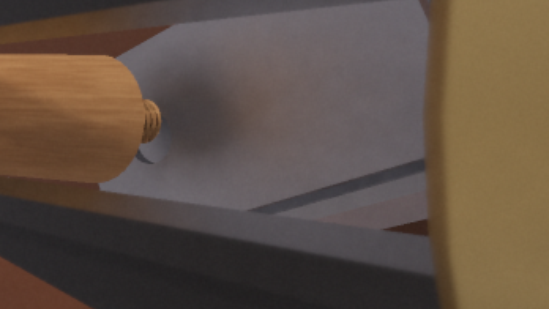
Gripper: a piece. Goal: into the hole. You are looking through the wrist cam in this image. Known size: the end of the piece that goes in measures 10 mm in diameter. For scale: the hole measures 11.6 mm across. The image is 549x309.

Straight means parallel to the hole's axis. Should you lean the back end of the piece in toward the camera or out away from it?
toward
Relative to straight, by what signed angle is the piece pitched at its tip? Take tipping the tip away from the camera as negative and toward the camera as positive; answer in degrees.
+3°
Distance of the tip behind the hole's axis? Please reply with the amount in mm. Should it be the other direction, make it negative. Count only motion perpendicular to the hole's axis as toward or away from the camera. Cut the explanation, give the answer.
1
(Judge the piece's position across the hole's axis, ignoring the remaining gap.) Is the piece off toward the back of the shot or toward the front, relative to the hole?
Toward the back
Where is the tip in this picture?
(144, 121)
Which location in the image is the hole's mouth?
(149, 137)
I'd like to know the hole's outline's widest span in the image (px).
53 px
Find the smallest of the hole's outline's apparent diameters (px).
43 px
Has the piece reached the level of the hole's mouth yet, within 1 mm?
yes
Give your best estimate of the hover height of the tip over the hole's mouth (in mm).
0 mm
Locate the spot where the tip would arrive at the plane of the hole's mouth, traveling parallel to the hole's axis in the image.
(145, 121)
